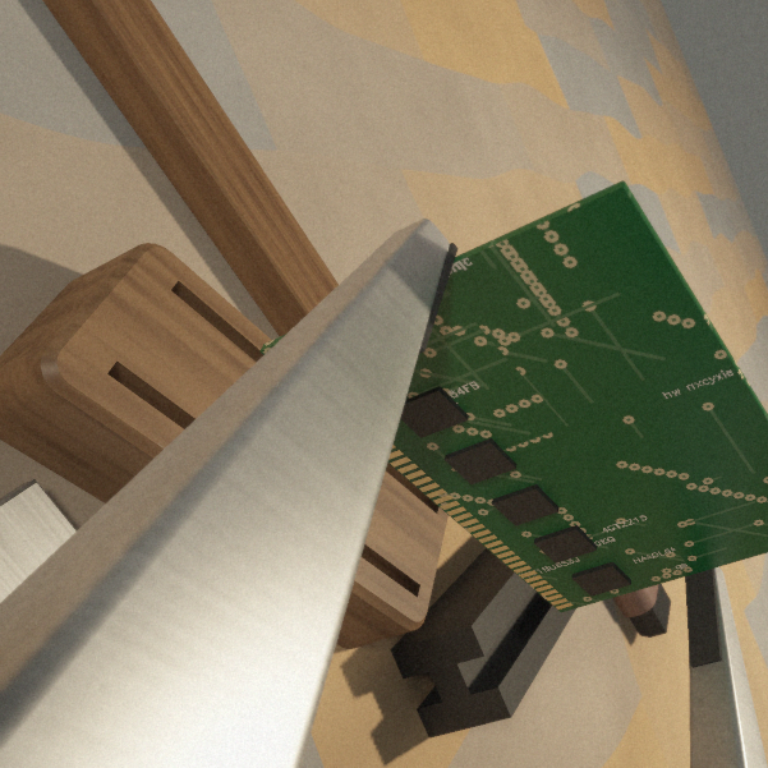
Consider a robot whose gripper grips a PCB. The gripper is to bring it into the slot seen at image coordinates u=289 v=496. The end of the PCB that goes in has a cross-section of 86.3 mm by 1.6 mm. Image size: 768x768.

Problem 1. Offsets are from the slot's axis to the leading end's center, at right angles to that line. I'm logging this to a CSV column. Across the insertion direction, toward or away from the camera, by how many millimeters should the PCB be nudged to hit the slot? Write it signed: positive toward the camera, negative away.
-11.0
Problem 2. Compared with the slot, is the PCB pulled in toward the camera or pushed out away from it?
Pulled in
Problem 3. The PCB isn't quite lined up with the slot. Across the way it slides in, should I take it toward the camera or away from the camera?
away
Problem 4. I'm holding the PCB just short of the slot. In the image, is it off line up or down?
down
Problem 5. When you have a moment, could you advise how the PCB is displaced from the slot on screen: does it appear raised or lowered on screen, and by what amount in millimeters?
Lowered, 10.8 mm
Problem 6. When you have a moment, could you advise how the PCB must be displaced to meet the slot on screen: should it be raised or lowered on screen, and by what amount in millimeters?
Raised, 10.8 mm
